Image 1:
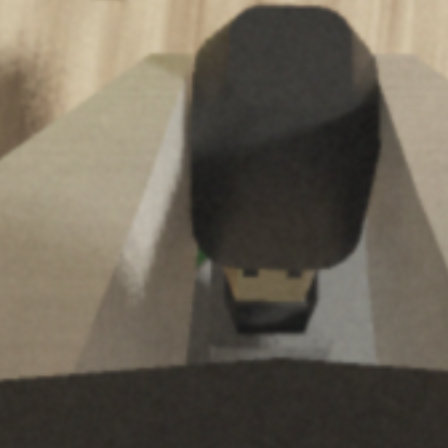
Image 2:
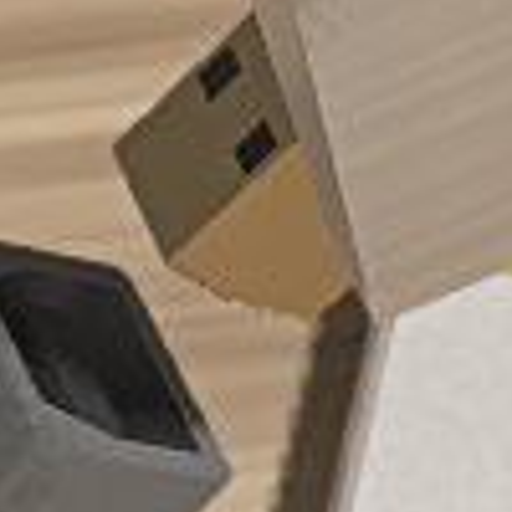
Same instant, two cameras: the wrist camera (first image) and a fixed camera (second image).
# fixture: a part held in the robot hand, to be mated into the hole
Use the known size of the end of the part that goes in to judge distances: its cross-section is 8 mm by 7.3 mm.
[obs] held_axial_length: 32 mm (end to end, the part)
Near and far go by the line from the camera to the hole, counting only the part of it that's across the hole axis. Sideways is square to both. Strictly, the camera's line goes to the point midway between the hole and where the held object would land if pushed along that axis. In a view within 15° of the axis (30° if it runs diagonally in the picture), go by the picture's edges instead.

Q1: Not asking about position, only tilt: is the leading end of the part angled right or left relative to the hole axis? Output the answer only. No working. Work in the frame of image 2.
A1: left
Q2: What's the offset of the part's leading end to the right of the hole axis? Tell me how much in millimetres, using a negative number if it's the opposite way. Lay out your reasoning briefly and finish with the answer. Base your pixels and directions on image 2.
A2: Leading end at (201, 225), hole at (86, 355)
Gap along the axis ≈ 7.3 mm
Pushed straight in, it lands at (82, 352)
Its miss has a component of 5.2 px left
Scale that way ≈ 26.61 px/mm
Offset = 5.2 / 26.61 = 0.2 mm
Answer: -0.2
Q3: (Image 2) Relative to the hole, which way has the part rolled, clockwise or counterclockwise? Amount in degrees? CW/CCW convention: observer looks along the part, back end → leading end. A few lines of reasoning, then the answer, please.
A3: Across its leading end, its midline runs from (161, 143) to (241, 308)
Matched to the hole, that would run from (161, 143) to (241, 308)
So it's rolled about 0°
Answer: 0°
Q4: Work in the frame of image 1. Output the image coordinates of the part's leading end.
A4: (269, 261)
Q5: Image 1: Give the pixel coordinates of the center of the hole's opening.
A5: (271, 291)
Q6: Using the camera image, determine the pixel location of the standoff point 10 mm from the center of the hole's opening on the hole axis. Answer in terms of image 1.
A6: (271, 247)
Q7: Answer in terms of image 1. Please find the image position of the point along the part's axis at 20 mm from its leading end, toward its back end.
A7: (281, 145)
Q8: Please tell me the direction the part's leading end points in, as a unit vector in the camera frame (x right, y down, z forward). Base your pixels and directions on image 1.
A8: [-0.05, 0.60, 0.80]
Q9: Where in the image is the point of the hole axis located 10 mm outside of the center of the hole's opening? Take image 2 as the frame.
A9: (251, 180)
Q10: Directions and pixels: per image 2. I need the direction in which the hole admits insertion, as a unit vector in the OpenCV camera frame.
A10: [-0.53, 0.63, 0.57]
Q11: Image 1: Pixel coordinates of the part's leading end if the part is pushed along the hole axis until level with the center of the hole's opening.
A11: (269, 293)
